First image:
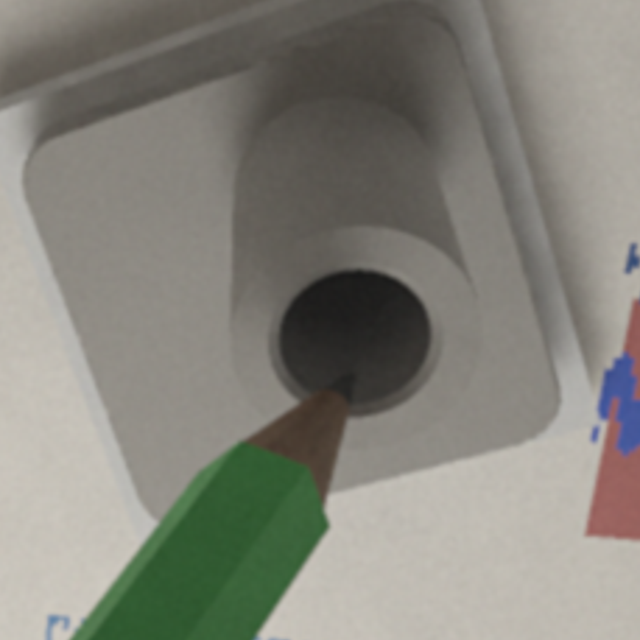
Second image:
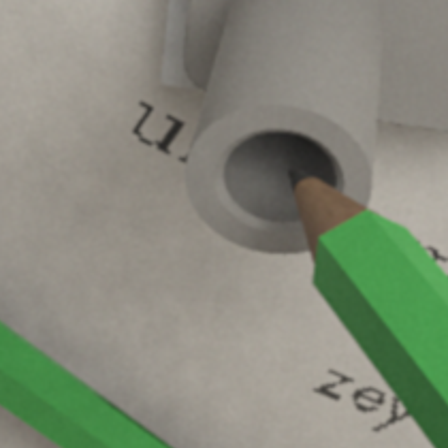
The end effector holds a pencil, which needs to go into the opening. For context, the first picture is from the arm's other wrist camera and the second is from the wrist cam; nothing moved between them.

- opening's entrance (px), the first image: (354, 341)
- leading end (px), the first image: (350, 378)
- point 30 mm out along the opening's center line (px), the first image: (378, 501)
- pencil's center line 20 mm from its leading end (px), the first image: (249, 517)
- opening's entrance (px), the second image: (280, 181)
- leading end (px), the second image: (292, 171)
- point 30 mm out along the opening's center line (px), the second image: (249, 354)
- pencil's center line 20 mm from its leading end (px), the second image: (369, 267)
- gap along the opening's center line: 1.3 mm
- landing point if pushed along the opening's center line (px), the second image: (293, 164)
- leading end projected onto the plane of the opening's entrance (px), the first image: (349, 372)
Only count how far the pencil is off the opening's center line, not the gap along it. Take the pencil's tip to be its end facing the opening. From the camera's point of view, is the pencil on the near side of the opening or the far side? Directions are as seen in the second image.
The near side.
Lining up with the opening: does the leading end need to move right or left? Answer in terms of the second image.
left
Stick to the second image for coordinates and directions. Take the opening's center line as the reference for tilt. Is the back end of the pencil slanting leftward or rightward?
It slants rightward.
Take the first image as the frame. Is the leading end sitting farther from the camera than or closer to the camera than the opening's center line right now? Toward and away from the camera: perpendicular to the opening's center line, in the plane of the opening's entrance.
farther
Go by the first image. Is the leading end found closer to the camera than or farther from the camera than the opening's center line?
farther
